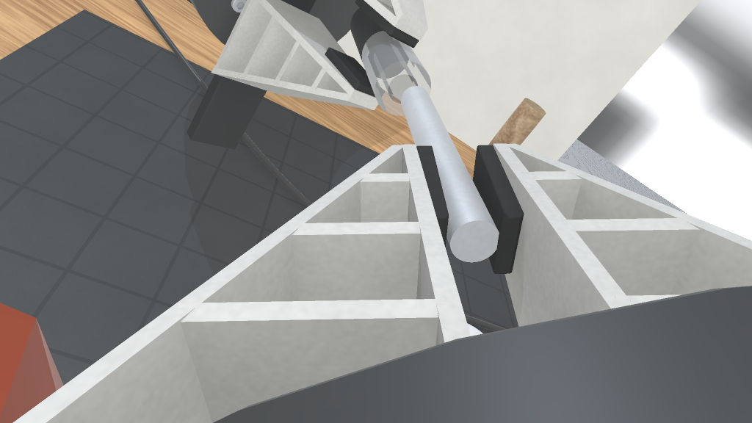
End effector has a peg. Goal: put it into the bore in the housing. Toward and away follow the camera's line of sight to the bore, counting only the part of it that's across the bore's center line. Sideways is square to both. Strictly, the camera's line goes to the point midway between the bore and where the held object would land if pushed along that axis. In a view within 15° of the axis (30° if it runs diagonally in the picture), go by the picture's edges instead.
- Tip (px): (415, 100)
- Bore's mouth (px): (403, 89)
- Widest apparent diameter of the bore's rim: 31 px
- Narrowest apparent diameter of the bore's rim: 28 px
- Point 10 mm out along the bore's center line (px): (411, 106)
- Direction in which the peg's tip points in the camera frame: [-0.07, -0.51, 0.86]

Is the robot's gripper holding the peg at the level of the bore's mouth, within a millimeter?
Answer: No
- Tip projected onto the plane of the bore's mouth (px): (409, 89)
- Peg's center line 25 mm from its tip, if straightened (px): (443, 153)
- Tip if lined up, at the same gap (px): (408, 100)

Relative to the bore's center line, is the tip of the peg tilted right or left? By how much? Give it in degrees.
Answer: 2 degrees right

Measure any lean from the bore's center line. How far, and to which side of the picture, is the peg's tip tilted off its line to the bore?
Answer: 2° to the right

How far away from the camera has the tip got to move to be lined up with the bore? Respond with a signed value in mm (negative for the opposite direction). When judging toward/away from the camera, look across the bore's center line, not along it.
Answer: -1

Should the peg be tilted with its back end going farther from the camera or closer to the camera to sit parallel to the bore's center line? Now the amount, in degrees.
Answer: 6 degrees farther

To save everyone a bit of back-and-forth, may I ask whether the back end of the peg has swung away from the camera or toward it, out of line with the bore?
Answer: Toward
